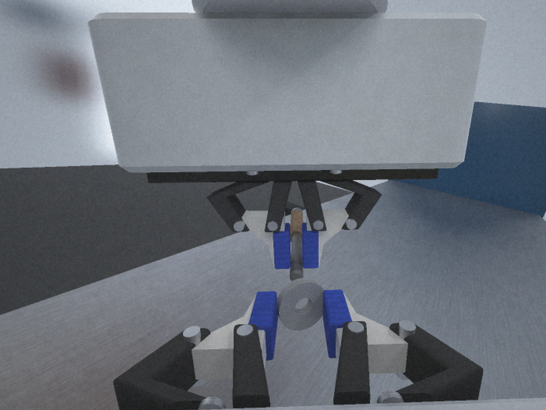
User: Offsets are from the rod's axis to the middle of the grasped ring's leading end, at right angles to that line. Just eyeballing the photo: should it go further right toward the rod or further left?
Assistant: It should go further left.
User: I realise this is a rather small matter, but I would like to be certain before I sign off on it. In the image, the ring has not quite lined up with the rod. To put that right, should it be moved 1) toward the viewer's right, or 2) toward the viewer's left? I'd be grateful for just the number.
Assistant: 2
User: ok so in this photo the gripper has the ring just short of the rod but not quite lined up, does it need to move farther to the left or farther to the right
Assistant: farther to the left
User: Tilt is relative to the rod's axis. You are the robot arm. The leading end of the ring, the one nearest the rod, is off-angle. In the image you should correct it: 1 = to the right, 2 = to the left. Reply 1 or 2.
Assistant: 1
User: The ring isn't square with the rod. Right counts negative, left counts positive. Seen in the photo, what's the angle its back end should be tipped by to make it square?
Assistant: 21°
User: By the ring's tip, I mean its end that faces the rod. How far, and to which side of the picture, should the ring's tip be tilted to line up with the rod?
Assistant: 21° to the right
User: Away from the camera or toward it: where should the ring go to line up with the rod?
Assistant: Away from it
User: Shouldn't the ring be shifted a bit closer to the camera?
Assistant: No
